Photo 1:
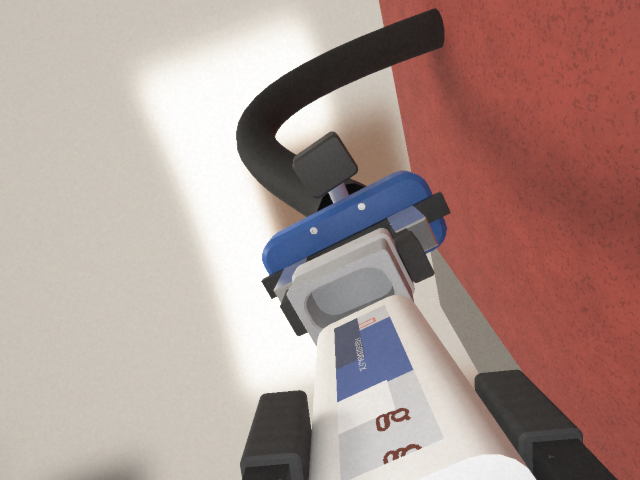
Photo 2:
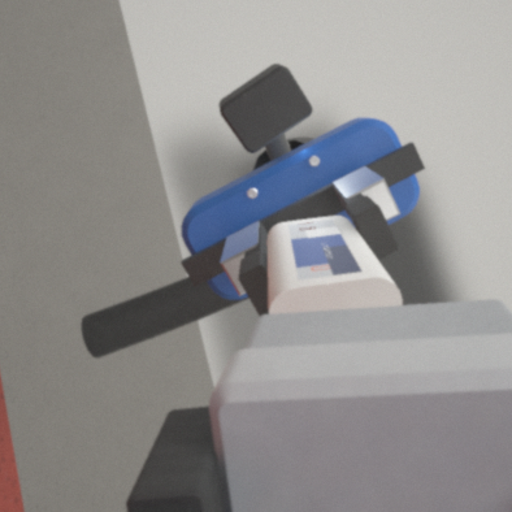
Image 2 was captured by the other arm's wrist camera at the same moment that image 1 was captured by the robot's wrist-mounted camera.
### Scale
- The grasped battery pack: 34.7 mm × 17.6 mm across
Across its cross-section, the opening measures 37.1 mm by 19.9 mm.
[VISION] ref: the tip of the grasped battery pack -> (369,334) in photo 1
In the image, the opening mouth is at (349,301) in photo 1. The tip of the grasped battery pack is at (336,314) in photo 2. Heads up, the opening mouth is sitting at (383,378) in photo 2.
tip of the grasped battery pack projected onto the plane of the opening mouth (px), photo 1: (371,292)
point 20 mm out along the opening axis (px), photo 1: (345,325)
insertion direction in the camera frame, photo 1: [0.14, -0.28, 0.95]
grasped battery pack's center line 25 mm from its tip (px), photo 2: (324,280)
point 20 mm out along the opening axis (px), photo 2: (377,333)
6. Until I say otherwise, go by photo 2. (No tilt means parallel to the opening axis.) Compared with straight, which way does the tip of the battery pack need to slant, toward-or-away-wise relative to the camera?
Toward the camera
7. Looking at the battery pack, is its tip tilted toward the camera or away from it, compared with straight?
away
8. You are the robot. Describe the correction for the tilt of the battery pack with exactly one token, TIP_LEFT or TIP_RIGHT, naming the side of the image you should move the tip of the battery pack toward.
TIP_LEFT
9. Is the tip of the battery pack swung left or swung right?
It's swung right.
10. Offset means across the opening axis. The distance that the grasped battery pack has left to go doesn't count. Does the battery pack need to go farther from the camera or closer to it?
Closer to the camera, by 0.7 mm.
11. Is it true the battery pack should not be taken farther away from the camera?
Yes
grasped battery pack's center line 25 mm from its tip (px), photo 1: (380,374)
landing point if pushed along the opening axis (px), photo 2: (332,382)
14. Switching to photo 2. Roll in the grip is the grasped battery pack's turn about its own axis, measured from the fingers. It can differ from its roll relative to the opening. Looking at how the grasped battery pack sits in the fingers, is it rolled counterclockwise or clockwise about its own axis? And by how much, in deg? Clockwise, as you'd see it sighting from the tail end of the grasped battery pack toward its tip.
21° counterclockwise
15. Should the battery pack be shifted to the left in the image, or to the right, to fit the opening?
It should be shifted to the right.
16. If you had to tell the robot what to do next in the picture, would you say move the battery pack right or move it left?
I'd say move it right.
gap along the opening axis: 0.0330 m
